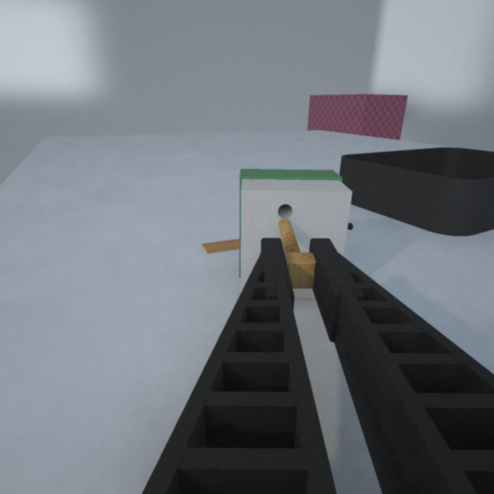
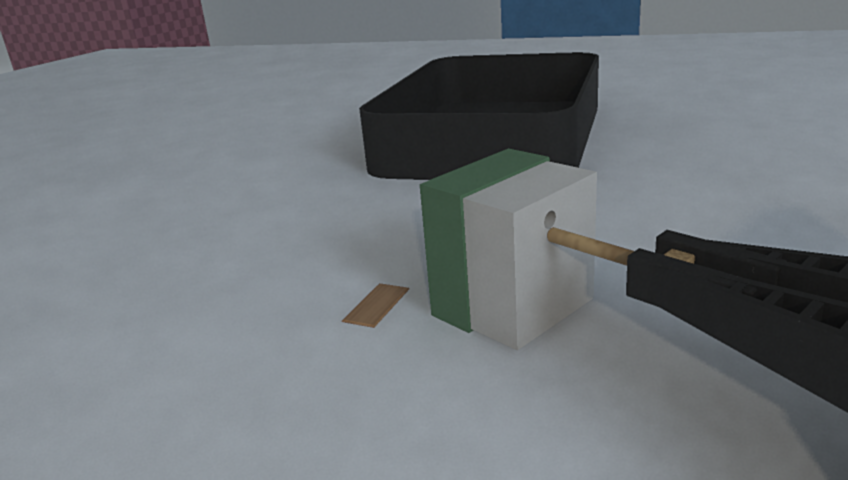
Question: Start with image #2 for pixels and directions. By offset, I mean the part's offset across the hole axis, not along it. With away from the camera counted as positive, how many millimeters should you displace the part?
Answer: -3 mm

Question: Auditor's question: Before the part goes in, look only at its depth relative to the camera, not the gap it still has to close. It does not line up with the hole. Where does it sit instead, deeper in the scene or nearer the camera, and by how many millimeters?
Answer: Deeper in the scene, 3 mm

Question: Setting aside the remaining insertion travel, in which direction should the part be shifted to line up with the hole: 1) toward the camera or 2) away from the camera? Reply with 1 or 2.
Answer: 1

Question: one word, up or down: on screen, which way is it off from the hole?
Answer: down
